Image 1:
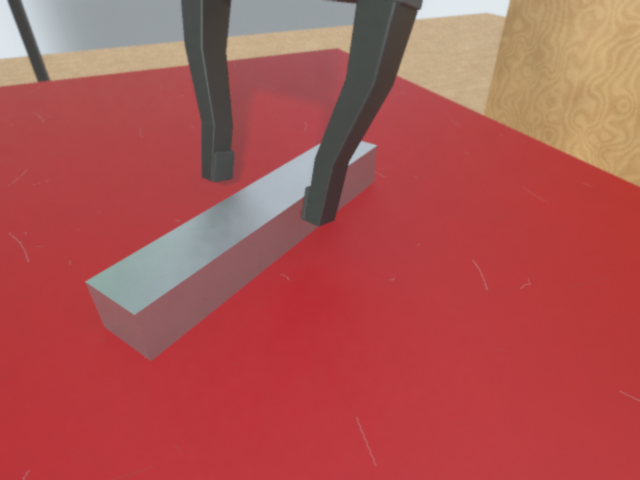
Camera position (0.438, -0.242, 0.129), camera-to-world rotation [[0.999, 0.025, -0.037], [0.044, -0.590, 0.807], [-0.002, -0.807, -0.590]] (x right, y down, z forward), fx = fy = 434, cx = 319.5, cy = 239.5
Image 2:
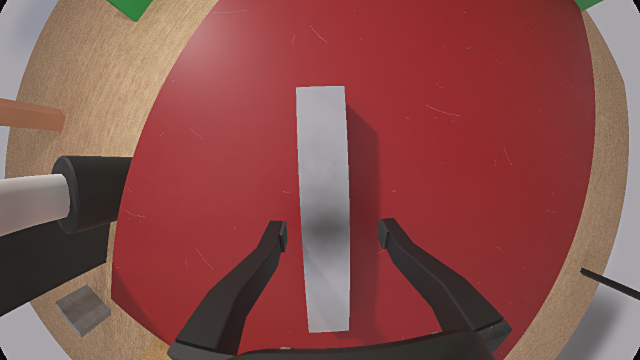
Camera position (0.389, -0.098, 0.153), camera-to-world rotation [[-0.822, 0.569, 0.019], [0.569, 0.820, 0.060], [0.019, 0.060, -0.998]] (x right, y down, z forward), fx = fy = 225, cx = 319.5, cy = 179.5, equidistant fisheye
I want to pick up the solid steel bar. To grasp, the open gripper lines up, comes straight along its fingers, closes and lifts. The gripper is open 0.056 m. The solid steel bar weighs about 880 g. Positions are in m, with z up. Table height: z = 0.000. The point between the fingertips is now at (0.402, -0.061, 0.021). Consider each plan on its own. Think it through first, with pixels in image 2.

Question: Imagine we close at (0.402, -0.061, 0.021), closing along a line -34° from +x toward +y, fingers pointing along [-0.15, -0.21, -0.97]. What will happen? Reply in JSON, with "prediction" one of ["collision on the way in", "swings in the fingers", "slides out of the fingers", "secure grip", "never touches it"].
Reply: Open fingertips: (287, 229) and (377, 227)
Their height above the table: 0.021 m
Way in: clear.
The fingers overlap it by 0.005 m from their tips.
Width at the pads: 0.028 m
Once gripped, the pads press on it head-on.
Weight: about 880 g
Center of mass: (324, 220)
The pads can hold that.
Answer: {"prediction": "secure grip"}

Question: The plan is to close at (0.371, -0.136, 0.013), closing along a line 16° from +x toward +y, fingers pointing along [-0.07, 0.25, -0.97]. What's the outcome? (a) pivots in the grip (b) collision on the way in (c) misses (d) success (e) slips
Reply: Open fingertips: (277, 135) and (332, 71)
Their height above the table: 0.013 m
Way in: clear.
The fingers overlap it by 0.012 m from their tips.
They meet a corner or a slope.
That's too steep for friction to hold.
Answer: e
